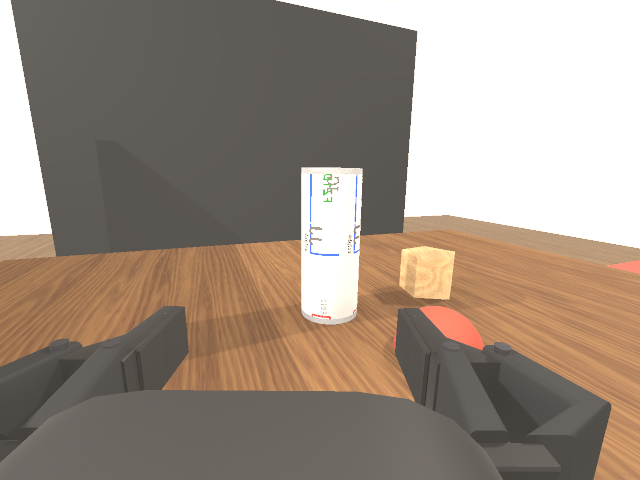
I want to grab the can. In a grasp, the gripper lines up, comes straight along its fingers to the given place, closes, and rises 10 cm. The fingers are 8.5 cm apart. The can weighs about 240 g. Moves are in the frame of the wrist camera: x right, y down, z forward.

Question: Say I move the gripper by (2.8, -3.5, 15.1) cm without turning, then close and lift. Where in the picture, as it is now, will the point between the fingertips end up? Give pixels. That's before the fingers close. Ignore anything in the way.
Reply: (338, 241)

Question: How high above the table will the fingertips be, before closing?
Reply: 6.9 cm

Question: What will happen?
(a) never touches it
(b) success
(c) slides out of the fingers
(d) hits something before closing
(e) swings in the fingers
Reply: b

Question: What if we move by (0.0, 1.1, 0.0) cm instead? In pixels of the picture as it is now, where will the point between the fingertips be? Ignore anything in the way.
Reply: (292, 356)

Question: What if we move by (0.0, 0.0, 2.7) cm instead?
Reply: (297, 314)

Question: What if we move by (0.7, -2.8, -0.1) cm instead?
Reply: (309, 262)

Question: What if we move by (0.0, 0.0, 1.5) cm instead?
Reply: (295, 320)
